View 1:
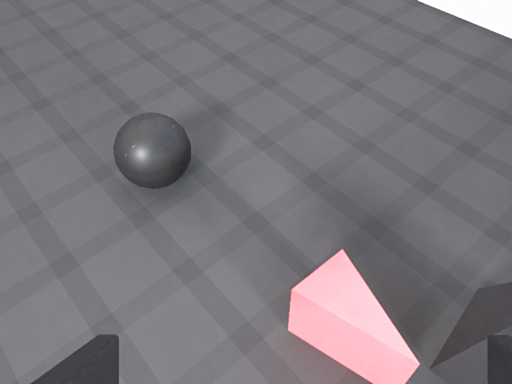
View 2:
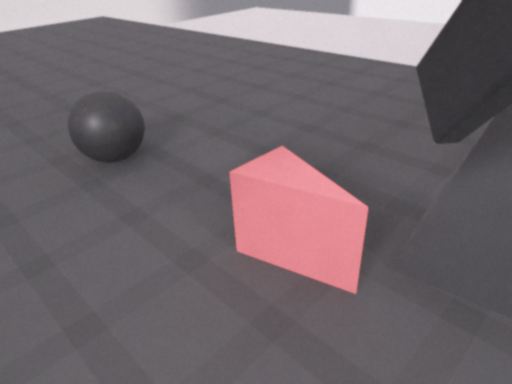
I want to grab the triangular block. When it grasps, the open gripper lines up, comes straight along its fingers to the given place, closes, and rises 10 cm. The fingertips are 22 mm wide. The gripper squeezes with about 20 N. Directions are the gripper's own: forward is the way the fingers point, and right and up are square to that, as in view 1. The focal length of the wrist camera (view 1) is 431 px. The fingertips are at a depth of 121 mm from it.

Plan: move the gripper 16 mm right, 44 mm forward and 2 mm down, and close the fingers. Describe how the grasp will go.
The fingers miss it, and close on air.
